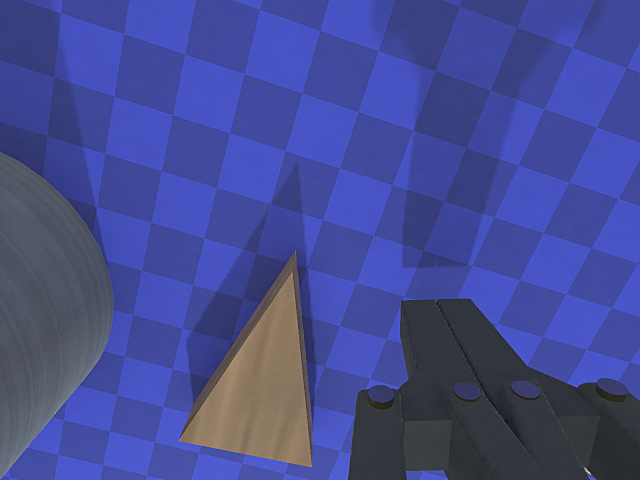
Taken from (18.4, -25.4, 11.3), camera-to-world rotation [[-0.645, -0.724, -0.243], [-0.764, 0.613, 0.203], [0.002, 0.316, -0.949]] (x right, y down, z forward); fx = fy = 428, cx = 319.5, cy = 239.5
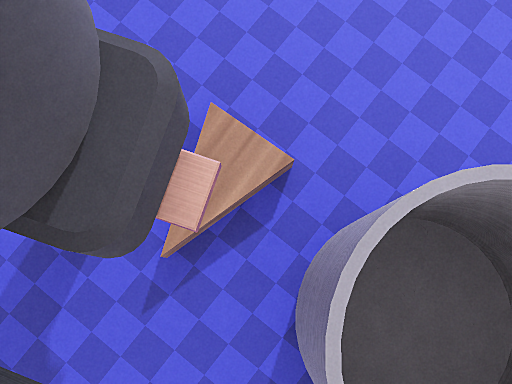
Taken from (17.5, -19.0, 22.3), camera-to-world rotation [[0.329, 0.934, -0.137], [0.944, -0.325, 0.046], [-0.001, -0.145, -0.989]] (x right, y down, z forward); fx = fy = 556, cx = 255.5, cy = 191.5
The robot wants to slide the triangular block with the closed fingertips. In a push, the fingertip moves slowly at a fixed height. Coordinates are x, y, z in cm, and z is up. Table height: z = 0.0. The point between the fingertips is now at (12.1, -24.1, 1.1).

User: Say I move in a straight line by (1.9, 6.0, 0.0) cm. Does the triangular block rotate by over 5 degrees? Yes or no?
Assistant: Yes

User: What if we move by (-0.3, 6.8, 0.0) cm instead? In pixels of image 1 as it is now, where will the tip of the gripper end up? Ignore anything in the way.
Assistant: (257, 453)

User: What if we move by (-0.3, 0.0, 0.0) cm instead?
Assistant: (440, 324)

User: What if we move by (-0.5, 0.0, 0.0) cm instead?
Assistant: (444, 329)

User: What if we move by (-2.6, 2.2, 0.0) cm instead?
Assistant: (424, 422)
